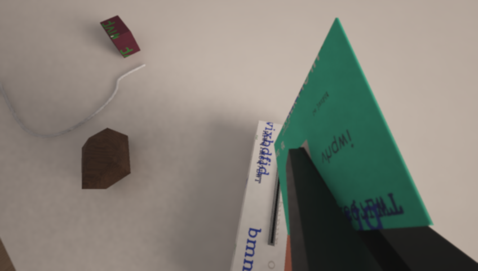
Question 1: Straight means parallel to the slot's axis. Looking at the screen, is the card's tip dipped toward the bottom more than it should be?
Yes
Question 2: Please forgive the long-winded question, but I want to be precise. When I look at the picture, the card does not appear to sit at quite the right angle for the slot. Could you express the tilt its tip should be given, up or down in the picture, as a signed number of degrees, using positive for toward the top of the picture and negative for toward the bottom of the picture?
+3°
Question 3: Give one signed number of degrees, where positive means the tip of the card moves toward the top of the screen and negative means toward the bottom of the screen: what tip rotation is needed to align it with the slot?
3
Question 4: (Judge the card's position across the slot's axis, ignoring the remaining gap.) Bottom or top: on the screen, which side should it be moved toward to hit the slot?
bottom
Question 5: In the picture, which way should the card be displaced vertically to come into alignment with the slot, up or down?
Down
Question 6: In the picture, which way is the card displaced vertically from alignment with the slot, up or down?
Up
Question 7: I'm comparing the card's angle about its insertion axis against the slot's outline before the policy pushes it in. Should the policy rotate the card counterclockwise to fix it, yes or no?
No.
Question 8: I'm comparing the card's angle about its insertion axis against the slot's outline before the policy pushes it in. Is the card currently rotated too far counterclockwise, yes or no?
Yes.
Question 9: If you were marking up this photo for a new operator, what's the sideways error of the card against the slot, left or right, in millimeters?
Left, 2.1 mm
